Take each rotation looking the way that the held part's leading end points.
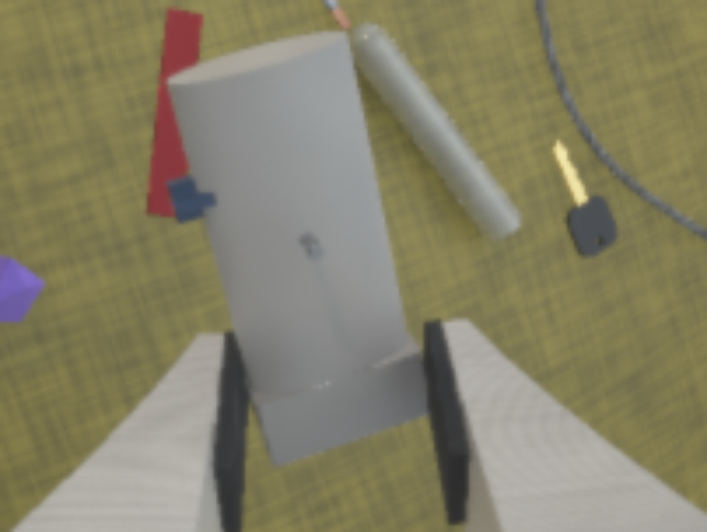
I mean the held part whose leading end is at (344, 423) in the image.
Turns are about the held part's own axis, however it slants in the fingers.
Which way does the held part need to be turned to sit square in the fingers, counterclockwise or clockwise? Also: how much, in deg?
15° clockwise
